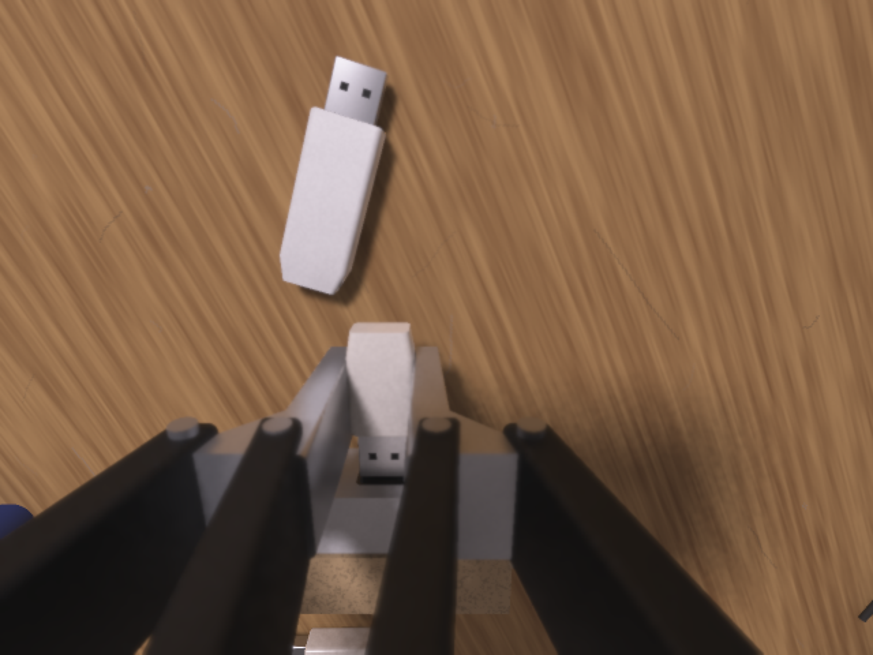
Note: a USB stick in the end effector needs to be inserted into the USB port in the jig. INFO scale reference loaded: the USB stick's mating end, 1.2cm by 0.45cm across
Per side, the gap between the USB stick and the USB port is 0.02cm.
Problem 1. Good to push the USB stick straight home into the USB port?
Yes. It's lined up and straight, so slide it straight in.

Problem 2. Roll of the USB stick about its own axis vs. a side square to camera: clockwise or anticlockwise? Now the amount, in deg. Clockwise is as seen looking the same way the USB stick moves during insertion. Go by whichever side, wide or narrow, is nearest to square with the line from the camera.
clockwise, 6.7 degrees

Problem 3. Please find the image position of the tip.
(385, 472)

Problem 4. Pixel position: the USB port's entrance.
(386, 477)

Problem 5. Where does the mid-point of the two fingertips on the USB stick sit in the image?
(385, 385)

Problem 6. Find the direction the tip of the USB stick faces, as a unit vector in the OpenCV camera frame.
[0.00, 0.96, 0.27]

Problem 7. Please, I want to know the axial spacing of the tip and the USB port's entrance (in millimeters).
1.5 mm

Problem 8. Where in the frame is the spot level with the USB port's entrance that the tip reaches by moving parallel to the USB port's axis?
(385, 477)

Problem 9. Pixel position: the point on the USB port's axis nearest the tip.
(386, 471)

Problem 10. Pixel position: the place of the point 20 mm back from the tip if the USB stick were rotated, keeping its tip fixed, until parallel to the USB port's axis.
(383, 396)
